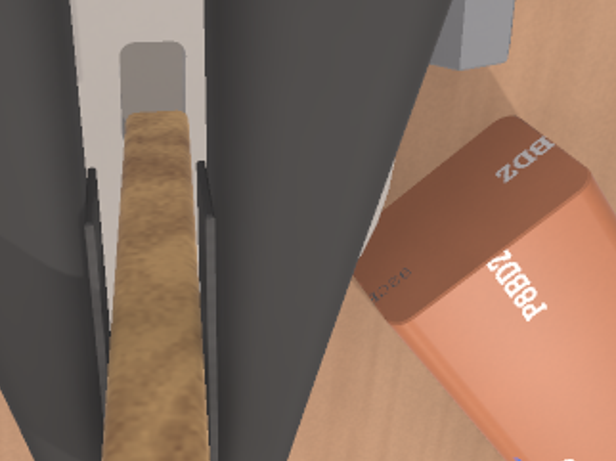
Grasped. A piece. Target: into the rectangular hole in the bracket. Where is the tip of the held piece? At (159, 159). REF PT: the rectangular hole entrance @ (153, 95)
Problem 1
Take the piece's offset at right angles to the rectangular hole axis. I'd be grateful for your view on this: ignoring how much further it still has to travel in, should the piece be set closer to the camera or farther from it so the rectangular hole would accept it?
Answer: closer
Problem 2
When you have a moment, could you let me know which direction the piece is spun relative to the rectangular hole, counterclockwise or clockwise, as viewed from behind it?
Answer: Counterclockwise
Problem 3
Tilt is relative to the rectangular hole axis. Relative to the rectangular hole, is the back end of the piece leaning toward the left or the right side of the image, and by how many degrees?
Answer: Toward the left side, 2 degrees
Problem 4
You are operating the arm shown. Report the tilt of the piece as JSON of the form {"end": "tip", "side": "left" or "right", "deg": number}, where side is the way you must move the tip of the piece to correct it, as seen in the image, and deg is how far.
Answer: {"end": "tip", "side": "left", "deg": 2}
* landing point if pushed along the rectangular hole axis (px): (155, 121)
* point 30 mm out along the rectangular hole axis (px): (162, 208)
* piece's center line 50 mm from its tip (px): (158, 444)
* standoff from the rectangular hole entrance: 11.2 mm
